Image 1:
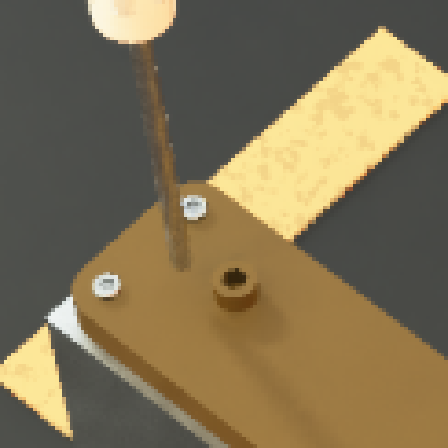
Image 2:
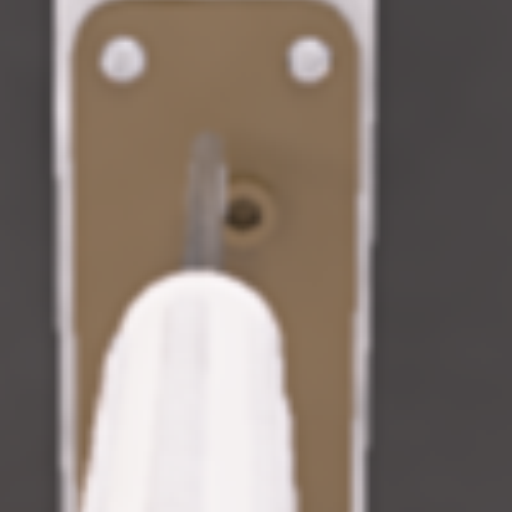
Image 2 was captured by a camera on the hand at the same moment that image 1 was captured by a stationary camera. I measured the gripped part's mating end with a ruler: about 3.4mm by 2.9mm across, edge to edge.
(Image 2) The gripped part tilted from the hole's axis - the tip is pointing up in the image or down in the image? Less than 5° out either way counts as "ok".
ok

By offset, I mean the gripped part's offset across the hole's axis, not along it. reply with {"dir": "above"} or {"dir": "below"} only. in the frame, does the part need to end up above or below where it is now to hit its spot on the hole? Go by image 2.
{"dir": "below"}

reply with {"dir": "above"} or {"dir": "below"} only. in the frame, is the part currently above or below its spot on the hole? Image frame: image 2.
{"dir": "above"}

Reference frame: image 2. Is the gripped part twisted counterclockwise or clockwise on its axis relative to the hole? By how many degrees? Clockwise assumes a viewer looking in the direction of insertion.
Unclear from this view: somewhere between 11° clockwise and 26° counterclockwise. A closer look or another angle would help.

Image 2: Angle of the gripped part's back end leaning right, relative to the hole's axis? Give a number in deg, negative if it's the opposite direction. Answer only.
-1

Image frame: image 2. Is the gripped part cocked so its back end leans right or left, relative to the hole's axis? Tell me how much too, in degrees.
left, 1°
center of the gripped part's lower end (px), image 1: (182, 263)
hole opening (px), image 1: (234, 279)
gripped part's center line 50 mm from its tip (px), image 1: (146, 75)
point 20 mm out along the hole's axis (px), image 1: (223, 205)
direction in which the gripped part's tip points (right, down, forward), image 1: [-0.01, 0.50, 0.86]
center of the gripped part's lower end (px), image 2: (208, 146)
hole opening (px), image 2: (242, 214)
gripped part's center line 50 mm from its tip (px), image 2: (201, 287)
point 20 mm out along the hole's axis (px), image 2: (247, 267)
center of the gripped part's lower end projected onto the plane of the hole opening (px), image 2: (207, 143)
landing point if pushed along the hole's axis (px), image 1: (182, 267)

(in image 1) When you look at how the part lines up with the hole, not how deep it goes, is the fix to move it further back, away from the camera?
No

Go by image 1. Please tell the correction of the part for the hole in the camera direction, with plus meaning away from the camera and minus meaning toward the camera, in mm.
-4 mm

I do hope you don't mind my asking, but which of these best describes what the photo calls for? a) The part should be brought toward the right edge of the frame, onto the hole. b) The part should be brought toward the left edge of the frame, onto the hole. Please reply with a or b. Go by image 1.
a

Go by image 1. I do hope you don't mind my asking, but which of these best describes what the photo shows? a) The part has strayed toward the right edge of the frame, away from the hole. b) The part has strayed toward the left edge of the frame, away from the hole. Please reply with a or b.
b
